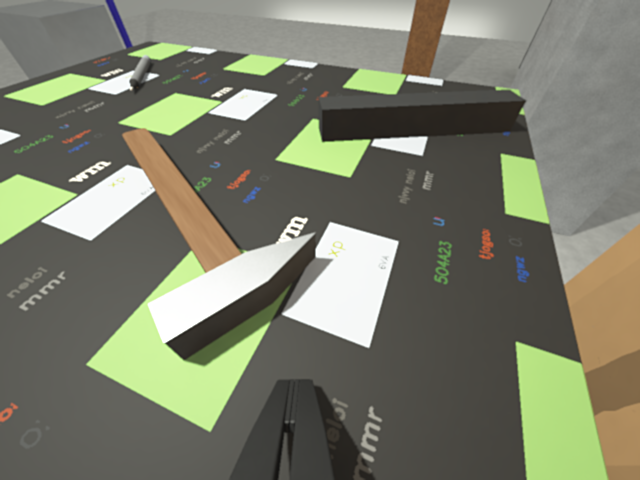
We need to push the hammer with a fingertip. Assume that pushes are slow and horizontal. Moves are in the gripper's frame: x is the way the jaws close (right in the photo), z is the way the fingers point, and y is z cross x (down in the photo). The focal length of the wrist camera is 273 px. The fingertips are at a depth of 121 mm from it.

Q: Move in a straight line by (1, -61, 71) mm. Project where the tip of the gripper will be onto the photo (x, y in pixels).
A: (302, 230)

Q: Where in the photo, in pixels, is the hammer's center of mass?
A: (224, 275)

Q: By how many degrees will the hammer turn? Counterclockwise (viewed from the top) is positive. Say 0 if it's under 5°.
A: 20

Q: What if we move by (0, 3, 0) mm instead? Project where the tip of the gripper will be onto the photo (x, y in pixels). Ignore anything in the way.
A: (295, 389)

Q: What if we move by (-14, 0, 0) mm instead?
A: (264, 383)
